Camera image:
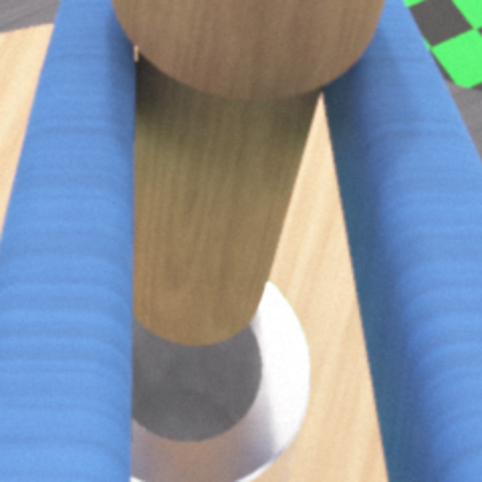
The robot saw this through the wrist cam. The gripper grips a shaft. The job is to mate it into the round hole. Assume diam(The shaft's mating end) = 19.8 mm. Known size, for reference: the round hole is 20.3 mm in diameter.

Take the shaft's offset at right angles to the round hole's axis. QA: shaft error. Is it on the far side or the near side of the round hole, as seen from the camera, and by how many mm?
Far side, 9.3 mm

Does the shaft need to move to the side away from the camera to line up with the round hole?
No

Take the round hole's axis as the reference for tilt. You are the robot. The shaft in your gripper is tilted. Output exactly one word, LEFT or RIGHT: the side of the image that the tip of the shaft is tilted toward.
LEFT
